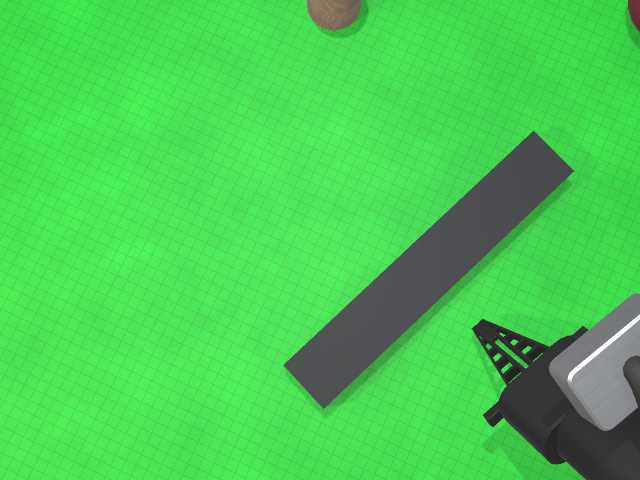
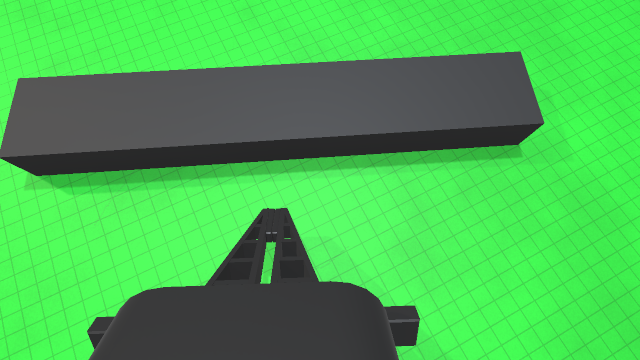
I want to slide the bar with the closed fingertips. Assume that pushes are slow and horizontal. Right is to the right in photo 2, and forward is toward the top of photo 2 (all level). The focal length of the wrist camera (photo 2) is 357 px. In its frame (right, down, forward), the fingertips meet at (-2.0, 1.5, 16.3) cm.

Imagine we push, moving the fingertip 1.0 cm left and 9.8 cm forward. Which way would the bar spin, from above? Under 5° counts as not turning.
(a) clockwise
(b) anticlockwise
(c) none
a

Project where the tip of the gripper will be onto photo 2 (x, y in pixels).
(264, 39)

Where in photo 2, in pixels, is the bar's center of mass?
(280, 113)
